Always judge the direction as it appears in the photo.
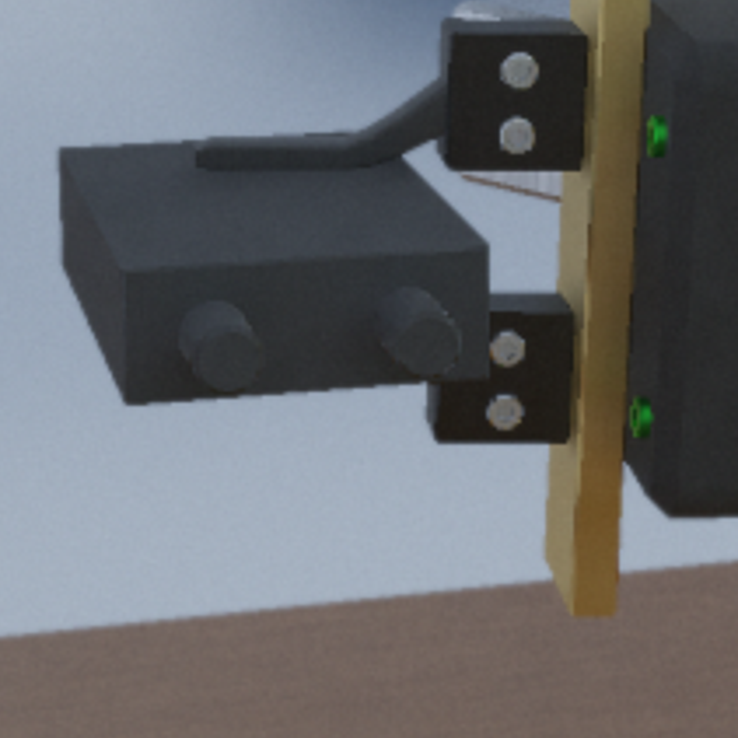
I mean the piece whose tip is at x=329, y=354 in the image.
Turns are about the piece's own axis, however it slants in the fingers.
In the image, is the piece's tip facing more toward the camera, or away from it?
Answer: toward
